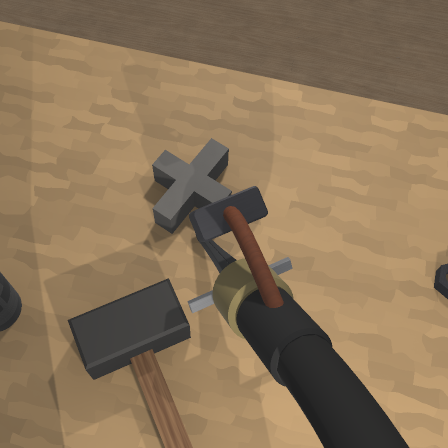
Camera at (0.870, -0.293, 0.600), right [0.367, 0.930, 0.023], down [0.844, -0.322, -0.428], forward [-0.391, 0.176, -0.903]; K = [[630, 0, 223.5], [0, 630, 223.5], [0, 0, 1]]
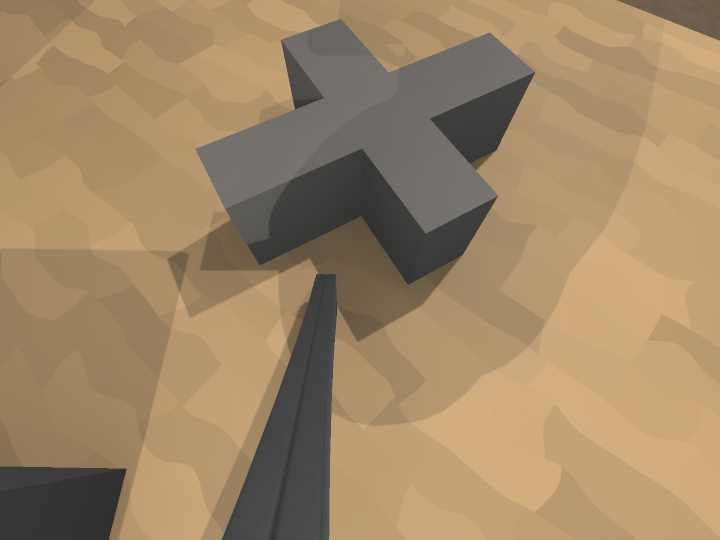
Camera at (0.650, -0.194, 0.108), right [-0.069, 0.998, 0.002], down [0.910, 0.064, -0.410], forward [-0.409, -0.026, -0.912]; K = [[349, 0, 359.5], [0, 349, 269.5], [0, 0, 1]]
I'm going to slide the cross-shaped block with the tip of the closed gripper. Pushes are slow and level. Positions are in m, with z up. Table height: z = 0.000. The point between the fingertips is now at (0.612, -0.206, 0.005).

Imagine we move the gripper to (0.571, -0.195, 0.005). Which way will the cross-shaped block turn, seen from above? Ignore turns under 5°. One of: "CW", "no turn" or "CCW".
no turn

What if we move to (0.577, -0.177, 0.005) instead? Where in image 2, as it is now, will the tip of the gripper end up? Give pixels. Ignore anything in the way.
(421, 205)
